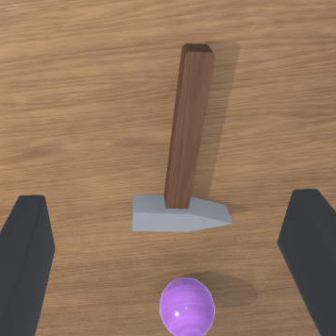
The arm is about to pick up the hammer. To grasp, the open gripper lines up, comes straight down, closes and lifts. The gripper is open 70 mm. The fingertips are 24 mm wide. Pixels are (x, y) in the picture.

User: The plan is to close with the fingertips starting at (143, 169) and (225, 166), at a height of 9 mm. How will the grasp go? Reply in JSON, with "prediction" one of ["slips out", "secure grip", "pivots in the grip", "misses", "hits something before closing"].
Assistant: {"prediction": "secure grip"}
